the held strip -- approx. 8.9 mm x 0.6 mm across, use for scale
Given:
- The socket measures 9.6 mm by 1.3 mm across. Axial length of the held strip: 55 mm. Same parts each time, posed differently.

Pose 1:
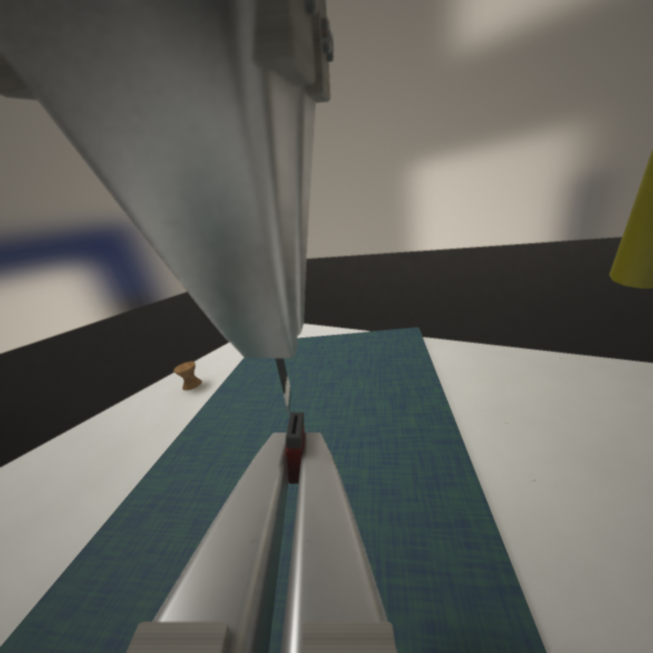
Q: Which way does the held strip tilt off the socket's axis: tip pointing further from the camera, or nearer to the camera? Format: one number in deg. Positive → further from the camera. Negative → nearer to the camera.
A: 13
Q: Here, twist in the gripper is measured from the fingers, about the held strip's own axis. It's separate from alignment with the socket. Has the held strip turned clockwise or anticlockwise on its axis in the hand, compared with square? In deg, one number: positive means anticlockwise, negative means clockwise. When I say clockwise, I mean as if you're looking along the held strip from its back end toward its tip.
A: 7
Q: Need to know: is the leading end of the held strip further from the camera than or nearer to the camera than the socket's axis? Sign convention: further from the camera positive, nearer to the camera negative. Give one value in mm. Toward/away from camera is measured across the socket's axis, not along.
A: 1.2
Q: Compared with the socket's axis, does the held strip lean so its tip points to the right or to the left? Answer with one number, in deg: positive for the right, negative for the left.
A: 6

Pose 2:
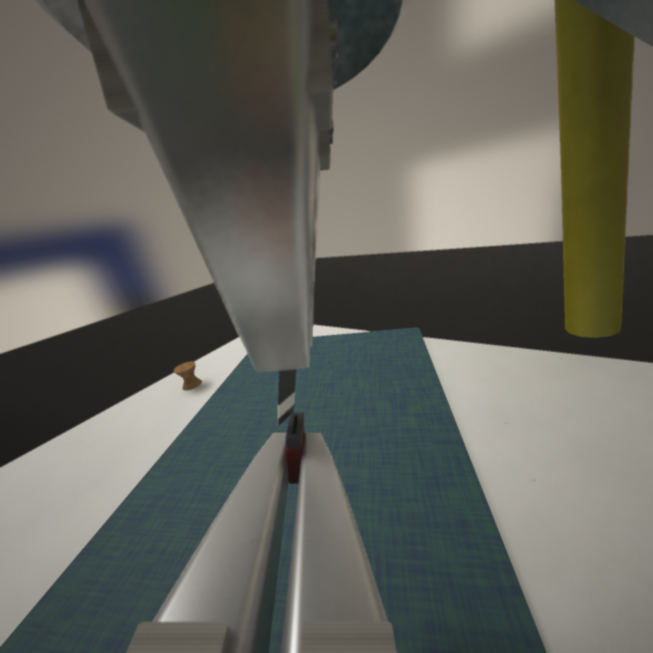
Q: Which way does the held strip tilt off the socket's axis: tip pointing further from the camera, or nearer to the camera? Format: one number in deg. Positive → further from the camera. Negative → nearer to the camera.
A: 6
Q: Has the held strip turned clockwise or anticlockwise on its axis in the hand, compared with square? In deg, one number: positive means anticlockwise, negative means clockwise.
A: -30
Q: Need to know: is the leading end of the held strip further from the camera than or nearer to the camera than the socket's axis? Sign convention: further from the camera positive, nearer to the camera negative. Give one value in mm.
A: 0.6
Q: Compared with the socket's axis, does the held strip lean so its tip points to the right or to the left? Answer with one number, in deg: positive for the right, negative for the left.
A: -5

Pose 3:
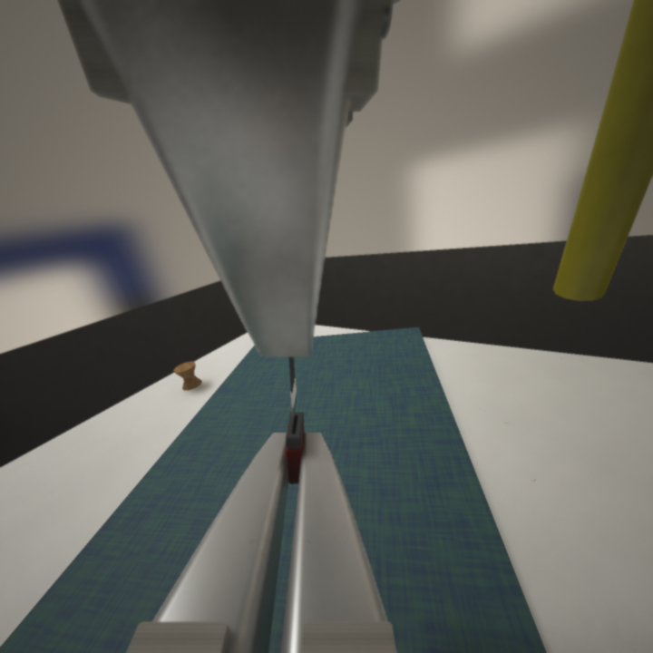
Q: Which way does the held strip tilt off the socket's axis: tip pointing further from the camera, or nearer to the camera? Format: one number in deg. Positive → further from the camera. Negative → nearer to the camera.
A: 0
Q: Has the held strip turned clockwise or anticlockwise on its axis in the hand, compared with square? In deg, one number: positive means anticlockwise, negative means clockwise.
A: 0
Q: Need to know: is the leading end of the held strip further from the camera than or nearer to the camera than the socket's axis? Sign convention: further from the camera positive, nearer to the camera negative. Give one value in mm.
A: 0.0
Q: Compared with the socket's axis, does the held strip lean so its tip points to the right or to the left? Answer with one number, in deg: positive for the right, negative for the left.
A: 0

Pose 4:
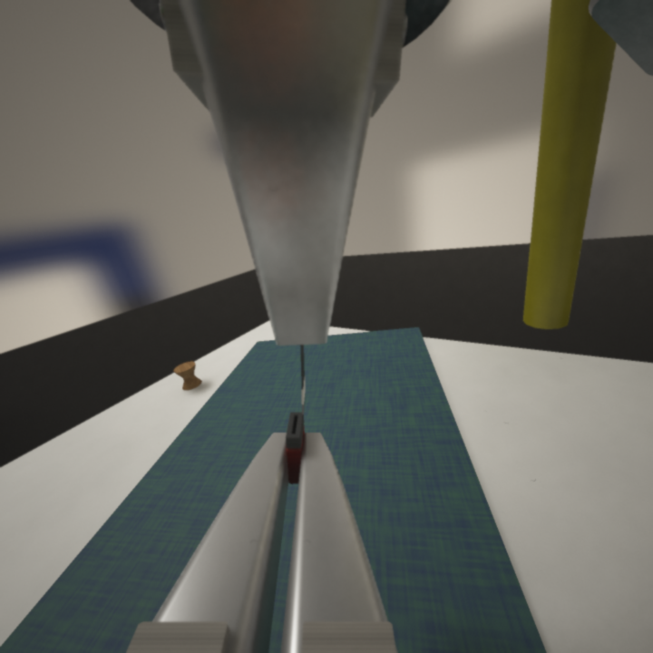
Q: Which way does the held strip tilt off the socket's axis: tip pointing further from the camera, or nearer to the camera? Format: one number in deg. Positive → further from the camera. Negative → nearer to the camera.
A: -3
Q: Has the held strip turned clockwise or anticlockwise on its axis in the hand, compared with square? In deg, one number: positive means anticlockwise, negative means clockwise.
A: -4
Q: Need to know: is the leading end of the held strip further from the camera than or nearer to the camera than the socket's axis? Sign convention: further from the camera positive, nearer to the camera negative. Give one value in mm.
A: 0.0
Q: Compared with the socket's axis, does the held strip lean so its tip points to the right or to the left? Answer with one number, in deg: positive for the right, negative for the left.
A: -1

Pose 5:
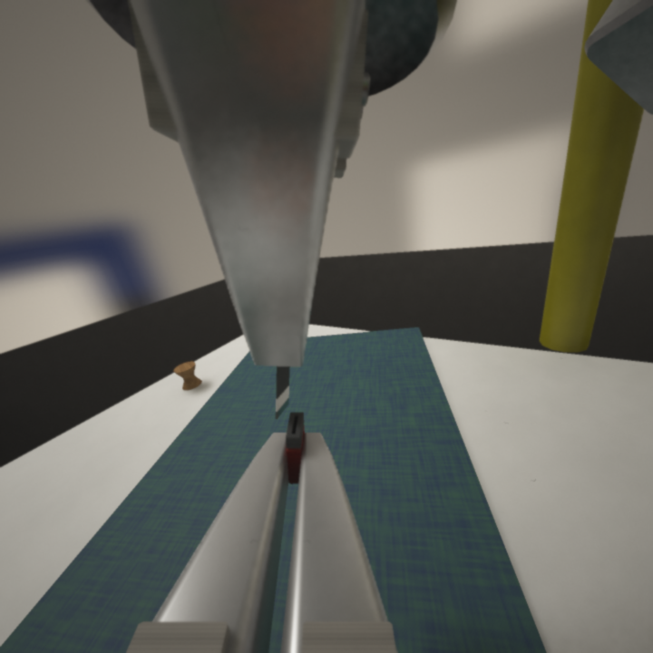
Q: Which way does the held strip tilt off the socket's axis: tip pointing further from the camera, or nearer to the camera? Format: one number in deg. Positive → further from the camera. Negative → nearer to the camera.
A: 6
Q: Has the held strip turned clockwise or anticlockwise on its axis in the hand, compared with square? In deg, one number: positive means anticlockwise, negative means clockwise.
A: -22
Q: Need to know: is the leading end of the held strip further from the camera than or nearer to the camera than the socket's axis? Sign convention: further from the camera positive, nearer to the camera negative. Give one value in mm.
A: 7.2
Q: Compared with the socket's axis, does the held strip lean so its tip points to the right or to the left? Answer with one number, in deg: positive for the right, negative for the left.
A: -5

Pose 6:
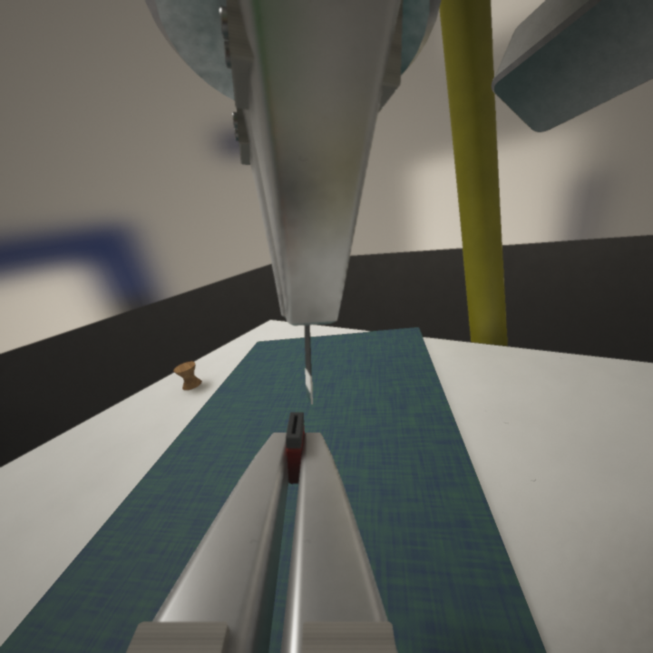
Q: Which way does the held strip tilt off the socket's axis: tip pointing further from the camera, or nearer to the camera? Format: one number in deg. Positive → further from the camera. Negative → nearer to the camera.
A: -12
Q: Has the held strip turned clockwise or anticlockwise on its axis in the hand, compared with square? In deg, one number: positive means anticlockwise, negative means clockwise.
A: 0
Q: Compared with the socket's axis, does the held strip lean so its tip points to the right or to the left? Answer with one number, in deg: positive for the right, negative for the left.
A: 0

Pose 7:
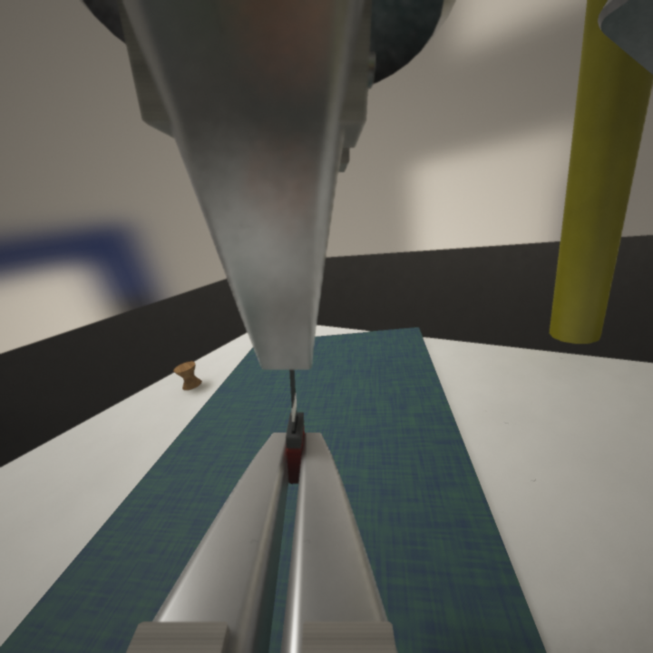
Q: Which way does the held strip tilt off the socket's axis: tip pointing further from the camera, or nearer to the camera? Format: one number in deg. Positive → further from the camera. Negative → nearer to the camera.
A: 0
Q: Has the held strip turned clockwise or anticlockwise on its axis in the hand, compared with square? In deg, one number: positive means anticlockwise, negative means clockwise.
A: 0
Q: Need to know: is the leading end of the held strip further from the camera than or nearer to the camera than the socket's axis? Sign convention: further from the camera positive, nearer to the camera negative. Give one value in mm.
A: 0.0
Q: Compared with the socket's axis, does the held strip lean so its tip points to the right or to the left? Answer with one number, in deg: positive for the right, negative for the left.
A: 0
